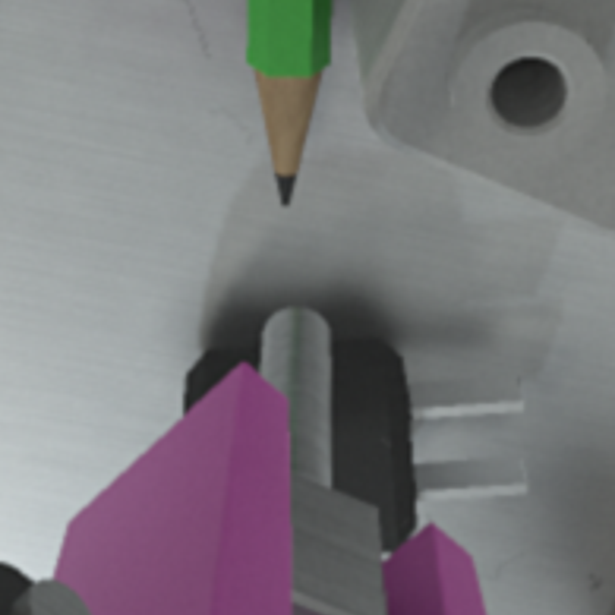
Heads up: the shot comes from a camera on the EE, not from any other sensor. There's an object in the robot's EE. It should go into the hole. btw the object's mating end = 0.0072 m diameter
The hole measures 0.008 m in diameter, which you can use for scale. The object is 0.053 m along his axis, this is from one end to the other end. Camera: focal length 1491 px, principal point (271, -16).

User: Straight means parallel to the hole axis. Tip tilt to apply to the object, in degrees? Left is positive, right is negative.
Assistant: +2°

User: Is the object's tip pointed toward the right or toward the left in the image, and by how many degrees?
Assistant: Toward the right, 2°

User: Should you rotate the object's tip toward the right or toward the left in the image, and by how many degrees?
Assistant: Toward the left, 2°

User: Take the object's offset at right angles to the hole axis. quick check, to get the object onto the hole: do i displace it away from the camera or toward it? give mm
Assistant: toward the camera, 20.6 mm

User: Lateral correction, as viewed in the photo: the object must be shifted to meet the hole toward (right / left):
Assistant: Right

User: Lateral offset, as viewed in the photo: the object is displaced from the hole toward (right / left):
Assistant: Left

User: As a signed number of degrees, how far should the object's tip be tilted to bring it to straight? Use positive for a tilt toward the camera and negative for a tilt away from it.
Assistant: +3°
